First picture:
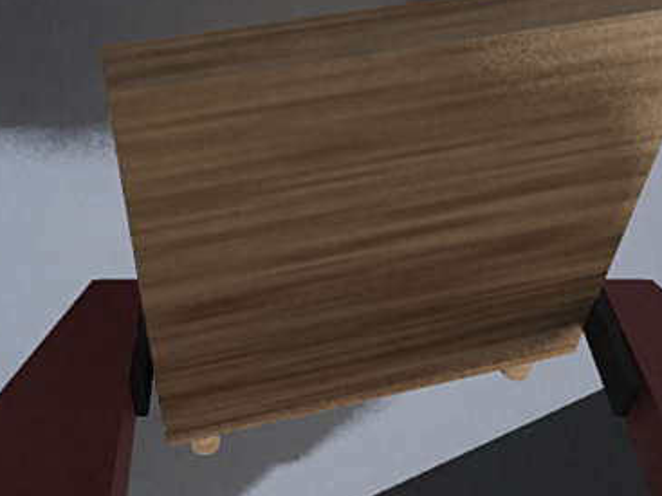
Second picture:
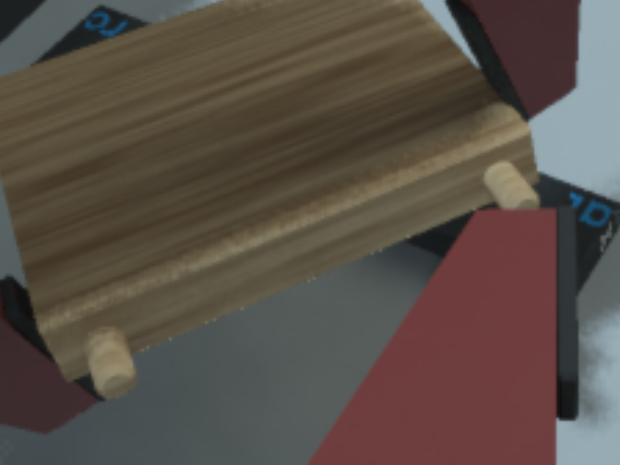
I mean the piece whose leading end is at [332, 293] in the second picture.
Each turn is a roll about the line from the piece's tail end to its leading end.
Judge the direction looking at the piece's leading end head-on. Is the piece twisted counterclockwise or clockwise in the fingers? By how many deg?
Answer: Clockwise, 15 degrees
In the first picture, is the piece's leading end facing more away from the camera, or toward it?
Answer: Away
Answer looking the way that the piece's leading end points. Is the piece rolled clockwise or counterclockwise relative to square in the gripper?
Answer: Counterclockwise
